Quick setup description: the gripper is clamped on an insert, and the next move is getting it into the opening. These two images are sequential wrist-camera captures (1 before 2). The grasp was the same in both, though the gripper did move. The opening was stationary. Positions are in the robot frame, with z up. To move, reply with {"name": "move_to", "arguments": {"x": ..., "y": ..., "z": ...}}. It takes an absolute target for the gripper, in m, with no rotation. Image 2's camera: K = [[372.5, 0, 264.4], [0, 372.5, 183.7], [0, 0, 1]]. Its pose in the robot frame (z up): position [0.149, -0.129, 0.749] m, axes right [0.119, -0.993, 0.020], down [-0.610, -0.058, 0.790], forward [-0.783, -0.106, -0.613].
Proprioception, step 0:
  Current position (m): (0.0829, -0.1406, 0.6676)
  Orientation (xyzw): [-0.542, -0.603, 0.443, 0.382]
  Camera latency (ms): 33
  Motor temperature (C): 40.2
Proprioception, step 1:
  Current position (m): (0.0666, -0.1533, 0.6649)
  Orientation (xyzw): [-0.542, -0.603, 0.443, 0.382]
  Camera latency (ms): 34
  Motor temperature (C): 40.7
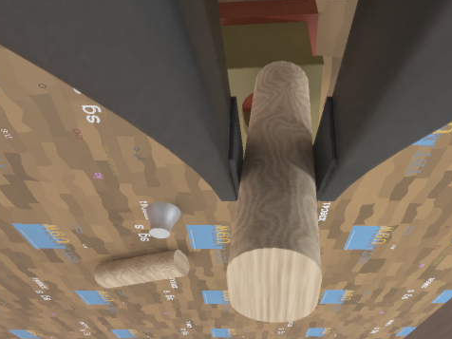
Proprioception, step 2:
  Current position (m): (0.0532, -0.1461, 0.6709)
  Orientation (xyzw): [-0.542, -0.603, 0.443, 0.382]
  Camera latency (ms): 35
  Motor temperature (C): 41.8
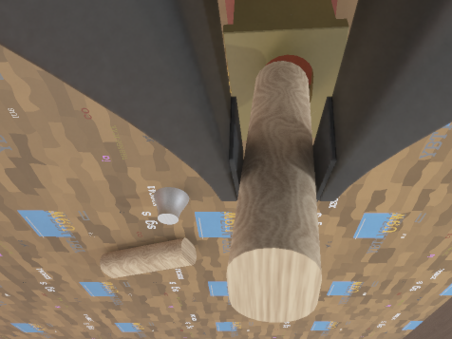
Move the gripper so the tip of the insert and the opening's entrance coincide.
{"name": "move_to", "arguments": {"x": 0.0510, "y": -0.1495, "z": 0.6609}}
